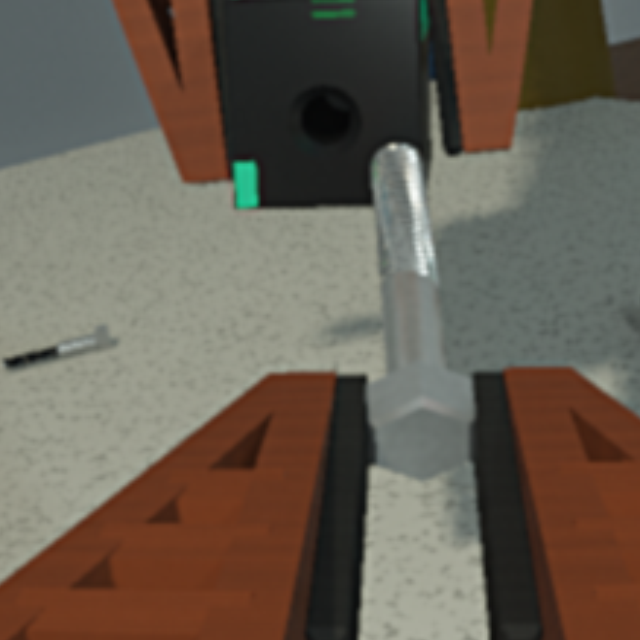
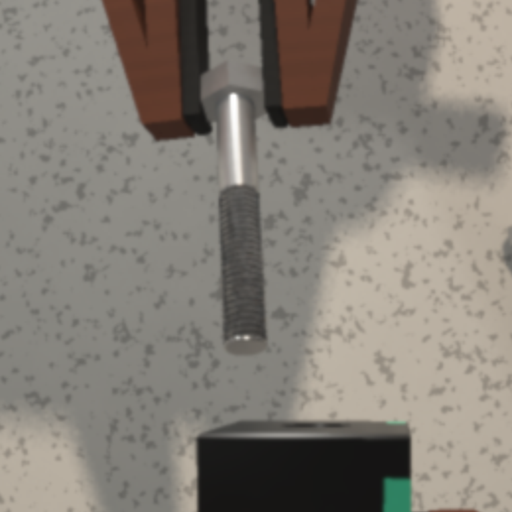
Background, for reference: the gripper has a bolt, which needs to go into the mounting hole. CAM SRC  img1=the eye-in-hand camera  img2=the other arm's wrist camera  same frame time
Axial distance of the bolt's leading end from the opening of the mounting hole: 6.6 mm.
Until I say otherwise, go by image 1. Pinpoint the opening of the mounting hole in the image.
(324, 121)
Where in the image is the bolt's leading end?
(397, 164)
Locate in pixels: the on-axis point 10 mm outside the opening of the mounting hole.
(309, 145)
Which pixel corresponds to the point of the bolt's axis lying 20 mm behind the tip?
(413, 333)
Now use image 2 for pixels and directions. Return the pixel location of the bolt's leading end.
(245, 347)
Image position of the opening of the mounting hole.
(315, 425)
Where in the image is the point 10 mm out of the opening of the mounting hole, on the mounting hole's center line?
(314, 305)
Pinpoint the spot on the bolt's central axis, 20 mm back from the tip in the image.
(237, 159)
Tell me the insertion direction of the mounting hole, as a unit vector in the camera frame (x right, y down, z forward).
[0.01, 1.00, 0.06]
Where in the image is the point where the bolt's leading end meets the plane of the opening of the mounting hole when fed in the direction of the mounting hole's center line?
(246, 423)
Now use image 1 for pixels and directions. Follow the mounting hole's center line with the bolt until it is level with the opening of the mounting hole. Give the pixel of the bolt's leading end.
(402, 148)
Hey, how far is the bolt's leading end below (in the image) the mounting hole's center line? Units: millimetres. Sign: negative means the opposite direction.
2
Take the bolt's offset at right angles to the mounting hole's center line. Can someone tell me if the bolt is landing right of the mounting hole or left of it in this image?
It's landing right of it.
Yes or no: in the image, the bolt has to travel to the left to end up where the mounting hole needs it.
Yes
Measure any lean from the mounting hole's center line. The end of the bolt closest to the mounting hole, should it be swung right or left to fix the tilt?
It should be swung right.
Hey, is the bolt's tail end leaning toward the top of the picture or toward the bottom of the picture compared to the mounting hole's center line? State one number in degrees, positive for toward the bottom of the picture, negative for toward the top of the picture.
21
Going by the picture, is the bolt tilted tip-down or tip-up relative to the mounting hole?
tip-up
